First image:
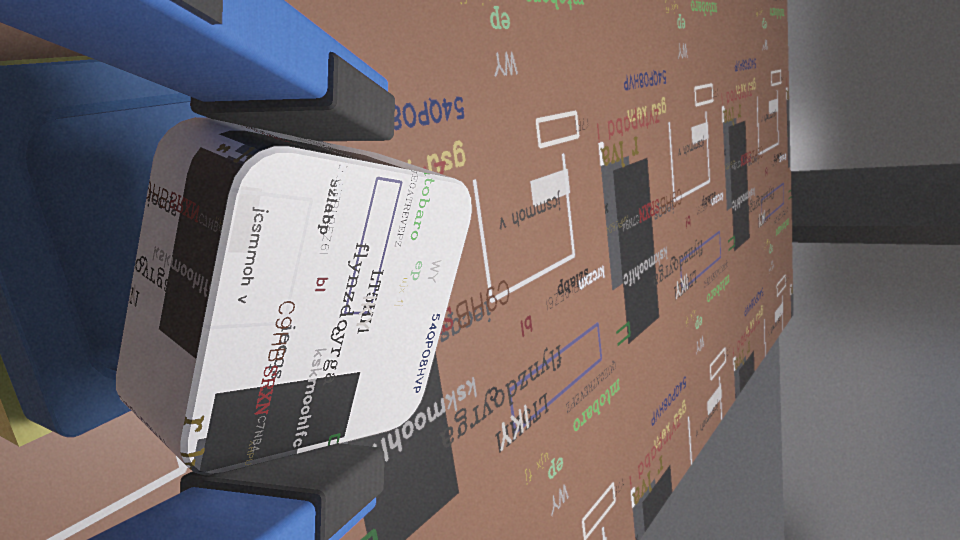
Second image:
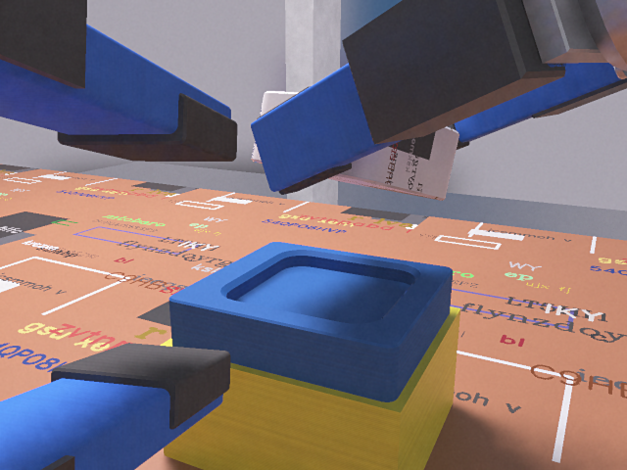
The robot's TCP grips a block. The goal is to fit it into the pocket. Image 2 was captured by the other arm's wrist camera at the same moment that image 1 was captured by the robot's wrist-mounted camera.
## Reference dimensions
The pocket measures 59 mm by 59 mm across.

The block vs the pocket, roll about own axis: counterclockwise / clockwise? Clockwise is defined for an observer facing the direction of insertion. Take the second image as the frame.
Clockwise
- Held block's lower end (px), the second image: (348, 181)
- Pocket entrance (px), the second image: (324, 280)
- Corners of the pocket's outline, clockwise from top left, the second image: (215, 294), (292, 248), (421, 268), (370, 325)
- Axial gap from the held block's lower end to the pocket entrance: 37.6 mm
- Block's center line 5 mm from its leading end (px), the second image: (351, 167)
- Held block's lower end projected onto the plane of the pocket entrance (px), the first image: (179, 264)
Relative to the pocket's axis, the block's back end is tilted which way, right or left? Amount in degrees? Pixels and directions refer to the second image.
Right, 11 deg
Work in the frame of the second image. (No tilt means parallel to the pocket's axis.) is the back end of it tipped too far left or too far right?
right
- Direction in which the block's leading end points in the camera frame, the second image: [-0.20, 0.98, 0.08]
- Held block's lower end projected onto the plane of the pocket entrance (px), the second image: (346, 276)
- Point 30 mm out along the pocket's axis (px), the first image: (263, 226)
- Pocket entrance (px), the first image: (191, 226)
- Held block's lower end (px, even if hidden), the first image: (272, 270)
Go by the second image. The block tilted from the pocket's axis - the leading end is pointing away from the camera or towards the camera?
Towards
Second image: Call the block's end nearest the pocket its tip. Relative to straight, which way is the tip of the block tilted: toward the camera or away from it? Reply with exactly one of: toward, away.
toward
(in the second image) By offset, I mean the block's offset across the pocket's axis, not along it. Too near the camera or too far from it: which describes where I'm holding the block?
Too far from it.
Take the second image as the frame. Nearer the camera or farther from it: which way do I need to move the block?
Nearer the camera.
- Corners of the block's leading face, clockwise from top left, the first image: (163, 112), (397, 160), (345, 376), (111, 412)
